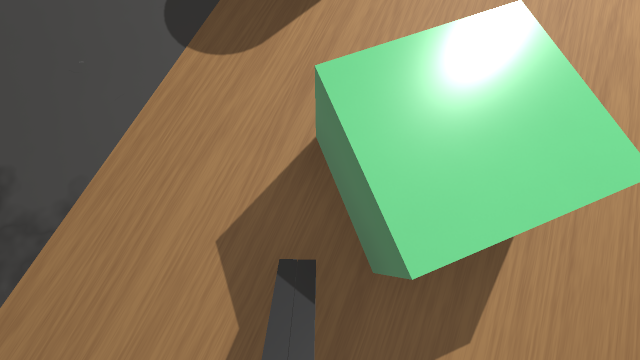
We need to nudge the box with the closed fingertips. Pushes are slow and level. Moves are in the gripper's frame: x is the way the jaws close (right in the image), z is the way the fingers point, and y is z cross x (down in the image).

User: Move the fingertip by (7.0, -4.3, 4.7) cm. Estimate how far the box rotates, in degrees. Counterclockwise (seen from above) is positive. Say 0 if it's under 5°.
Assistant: 0

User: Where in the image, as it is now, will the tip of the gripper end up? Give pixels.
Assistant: (422, 160)
